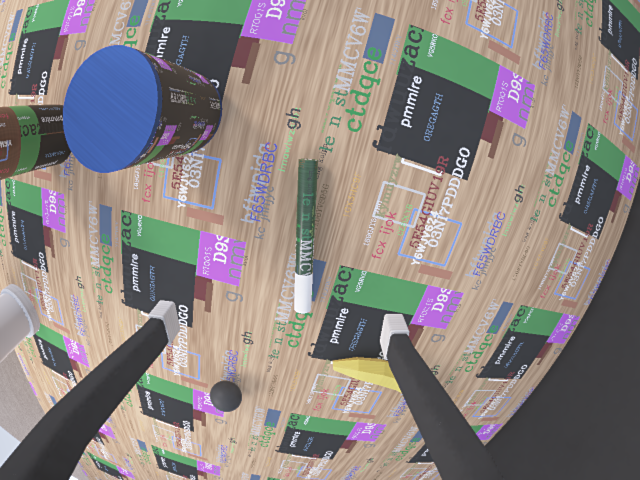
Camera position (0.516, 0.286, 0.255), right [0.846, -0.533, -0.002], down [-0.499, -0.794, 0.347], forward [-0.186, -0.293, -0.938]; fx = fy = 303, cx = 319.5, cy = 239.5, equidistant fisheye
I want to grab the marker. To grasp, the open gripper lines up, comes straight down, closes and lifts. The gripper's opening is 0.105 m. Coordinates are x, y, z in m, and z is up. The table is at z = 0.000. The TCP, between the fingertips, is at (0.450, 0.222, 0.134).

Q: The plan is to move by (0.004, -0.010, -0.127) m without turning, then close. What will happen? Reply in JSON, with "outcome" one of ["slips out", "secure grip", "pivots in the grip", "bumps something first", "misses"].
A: {"outcome": "secure grip"}

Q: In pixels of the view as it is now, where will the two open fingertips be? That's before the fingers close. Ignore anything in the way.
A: (246, 241) and (364, 246)

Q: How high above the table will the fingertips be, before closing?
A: 0.007 m

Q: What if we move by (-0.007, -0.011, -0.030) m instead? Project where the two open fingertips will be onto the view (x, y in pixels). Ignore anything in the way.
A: (200, 306) and (371, 315)

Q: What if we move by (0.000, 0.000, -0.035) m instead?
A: (199, 284) and (371, 293)
